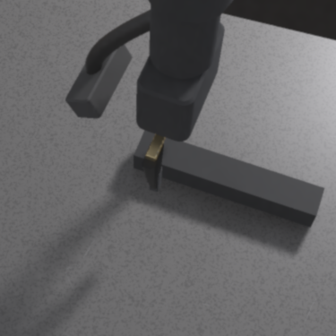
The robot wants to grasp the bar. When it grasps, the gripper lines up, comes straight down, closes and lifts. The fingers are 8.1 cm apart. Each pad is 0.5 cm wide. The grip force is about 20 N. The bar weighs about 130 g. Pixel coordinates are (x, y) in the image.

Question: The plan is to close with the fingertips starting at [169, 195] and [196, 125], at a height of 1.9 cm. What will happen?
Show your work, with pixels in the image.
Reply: Way in: clear.
The fingers overlap it by 0.8 cm from their tips.
Width at the pads: 3.0 cm
Once gripped, the pads press on it head-on.
Weight: about 130 g
Center of mass: [226, 177], 4.5 cm horizontally from the middle of where it's gripped
The pads can hold that.
Answer: It's held firmly, and lifts cleanly.
